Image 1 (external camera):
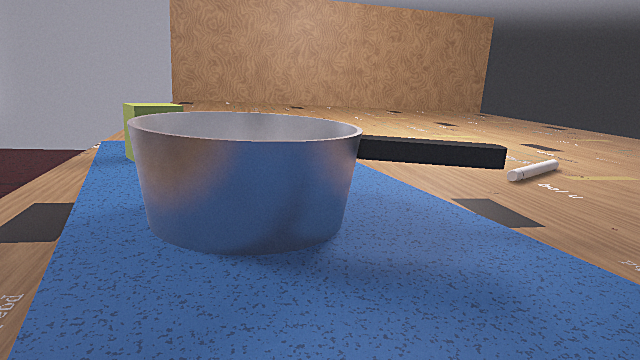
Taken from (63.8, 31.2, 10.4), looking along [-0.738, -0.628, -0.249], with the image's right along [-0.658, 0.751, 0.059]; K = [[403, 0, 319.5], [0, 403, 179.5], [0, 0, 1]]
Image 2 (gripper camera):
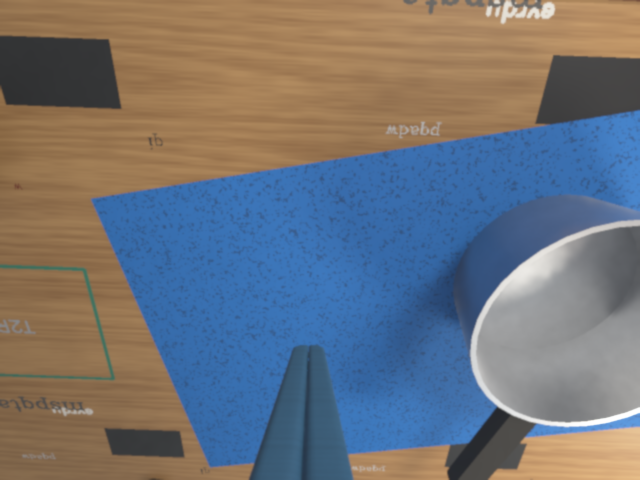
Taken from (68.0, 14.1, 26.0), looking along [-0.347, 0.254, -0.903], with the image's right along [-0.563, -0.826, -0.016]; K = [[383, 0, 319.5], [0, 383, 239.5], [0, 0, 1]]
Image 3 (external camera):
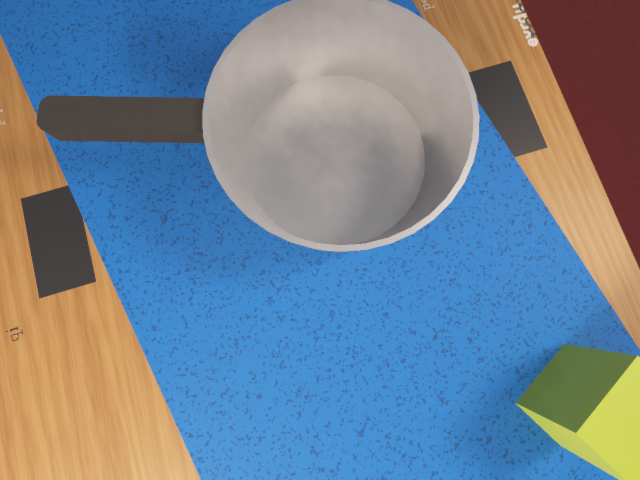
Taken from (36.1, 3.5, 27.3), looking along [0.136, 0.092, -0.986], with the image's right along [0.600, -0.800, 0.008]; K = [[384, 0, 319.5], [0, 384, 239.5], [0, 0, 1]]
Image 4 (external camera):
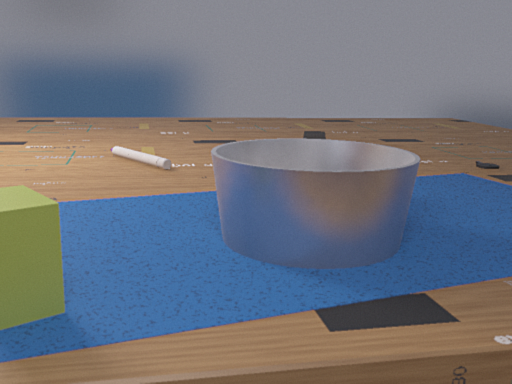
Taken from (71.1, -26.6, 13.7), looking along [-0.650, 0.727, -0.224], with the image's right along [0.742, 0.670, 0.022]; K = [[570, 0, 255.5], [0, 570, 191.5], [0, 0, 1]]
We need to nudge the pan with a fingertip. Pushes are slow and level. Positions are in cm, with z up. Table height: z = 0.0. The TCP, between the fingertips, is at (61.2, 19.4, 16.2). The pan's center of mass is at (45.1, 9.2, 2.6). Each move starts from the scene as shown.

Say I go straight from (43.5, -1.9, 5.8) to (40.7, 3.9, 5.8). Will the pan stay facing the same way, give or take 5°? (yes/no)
no

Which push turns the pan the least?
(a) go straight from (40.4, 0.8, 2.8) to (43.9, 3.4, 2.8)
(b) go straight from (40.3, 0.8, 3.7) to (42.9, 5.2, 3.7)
(b)

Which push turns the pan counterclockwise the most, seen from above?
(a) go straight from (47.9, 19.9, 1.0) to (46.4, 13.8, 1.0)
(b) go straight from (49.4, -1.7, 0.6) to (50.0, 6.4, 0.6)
(b)
